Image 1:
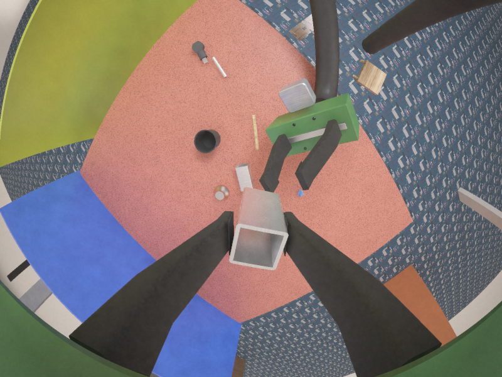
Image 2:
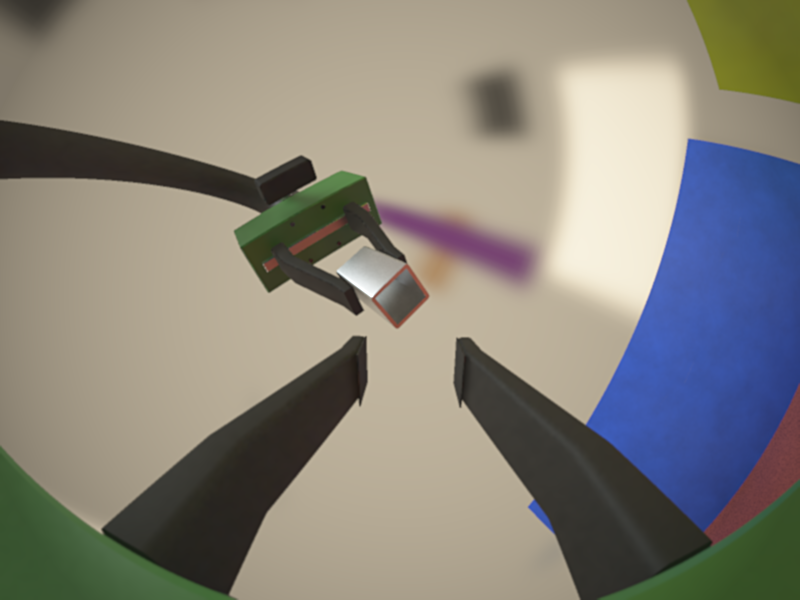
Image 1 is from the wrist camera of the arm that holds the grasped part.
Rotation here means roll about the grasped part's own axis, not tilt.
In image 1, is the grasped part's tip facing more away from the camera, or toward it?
Away

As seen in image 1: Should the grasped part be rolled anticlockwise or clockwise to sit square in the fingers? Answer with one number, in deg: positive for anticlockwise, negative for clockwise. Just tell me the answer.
12

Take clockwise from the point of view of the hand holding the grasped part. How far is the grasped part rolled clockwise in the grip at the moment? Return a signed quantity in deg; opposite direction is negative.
12

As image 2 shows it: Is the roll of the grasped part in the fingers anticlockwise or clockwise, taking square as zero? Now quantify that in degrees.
12 deg anticlockwise

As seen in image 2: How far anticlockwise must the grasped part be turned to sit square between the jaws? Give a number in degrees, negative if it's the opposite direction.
-12
